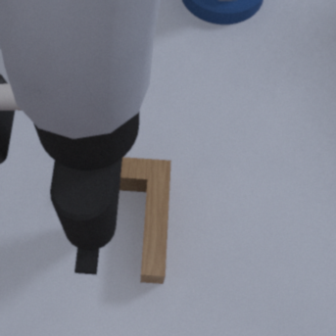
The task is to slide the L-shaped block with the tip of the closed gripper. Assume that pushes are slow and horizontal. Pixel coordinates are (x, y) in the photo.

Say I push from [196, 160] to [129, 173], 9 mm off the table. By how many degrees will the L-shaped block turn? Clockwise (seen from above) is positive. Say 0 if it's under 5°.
-34
